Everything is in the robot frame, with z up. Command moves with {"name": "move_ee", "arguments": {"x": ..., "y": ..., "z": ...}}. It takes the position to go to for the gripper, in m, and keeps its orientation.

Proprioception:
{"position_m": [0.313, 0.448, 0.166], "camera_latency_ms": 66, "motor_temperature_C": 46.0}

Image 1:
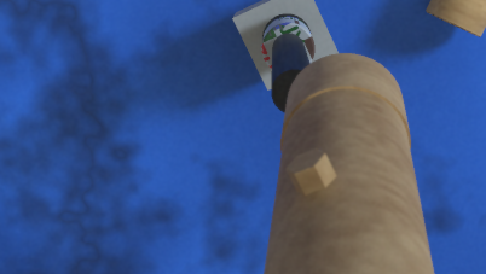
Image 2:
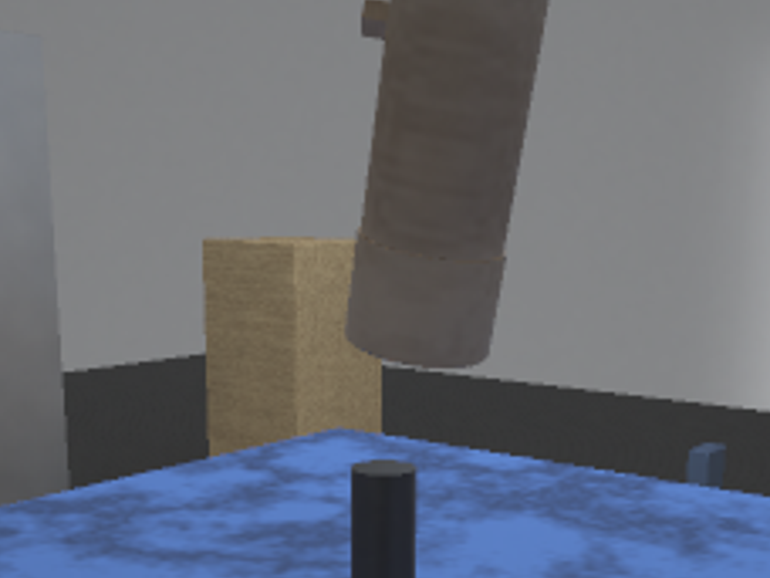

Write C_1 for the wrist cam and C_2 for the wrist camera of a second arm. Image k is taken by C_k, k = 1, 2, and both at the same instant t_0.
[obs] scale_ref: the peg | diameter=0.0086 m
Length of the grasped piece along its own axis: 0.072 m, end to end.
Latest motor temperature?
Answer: 46.0 C
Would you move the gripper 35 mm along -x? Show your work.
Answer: Now at [0.313, 0.448, 0.166]
Move by [-0.035, 0.000, 0.000]
x: 0.313 - 0.035 = 0.278
y: 0.448 + 0.000 = 0.448
z: 0.166 + 0.000 = 0.166
=> {"name": "move_ee", "arguments": {"x": 0.278, "y": 0.448, "z": 0.166}}
